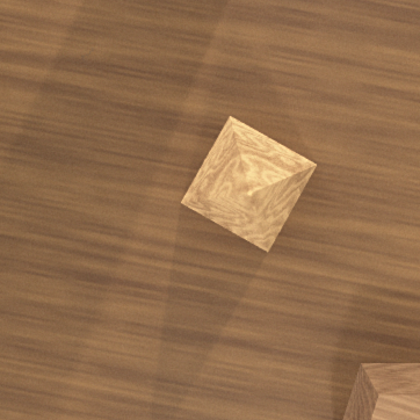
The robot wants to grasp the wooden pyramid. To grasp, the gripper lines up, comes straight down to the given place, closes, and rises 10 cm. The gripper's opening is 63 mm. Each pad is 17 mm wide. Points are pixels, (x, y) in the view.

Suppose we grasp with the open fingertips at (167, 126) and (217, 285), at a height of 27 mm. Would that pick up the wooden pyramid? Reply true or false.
false
